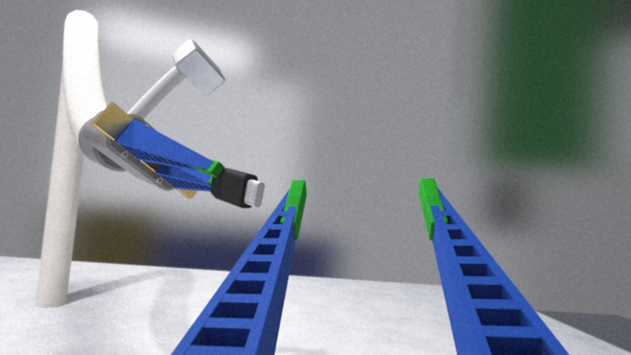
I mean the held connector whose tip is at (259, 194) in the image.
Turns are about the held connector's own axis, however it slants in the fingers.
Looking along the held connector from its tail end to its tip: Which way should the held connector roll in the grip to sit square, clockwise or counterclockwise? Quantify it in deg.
counterclockwise, 30 degrees
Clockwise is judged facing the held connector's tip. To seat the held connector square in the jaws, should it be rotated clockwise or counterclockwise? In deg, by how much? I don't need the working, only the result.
clockwise, 30 degrees
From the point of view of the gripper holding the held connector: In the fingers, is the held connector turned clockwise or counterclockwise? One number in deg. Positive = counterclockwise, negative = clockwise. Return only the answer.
-30
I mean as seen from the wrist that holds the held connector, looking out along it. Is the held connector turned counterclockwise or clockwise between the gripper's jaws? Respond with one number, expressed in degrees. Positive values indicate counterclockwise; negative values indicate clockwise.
-30
